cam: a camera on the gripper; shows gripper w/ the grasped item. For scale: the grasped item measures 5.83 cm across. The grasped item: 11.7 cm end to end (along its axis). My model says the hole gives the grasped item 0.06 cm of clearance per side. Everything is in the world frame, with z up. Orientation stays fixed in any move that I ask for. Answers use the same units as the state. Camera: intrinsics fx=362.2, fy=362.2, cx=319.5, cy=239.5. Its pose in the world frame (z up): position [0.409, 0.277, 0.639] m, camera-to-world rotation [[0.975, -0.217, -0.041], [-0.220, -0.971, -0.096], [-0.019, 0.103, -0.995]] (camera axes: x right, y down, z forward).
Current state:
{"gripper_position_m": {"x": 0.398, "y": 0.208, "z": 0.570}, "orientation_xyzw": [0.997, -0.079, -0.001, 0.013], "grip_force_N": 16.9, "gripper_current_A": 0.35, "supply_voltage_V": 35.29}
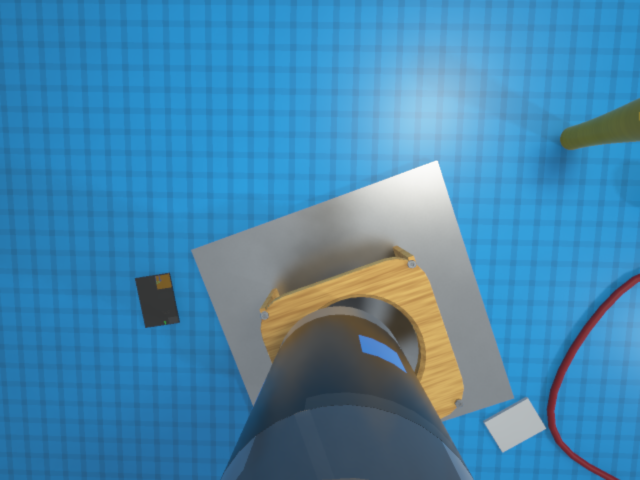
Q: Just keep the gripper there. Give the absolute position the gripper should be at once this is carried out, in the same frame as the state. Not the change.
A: {"x": 0.398, "y": 0.208, "z": 0.570}

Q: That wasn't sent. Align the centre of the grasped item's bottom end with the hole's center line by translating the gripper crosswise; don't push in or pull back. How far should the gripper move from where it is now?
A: {"x": 0.011, "y": -0.002, "z": 0.000}
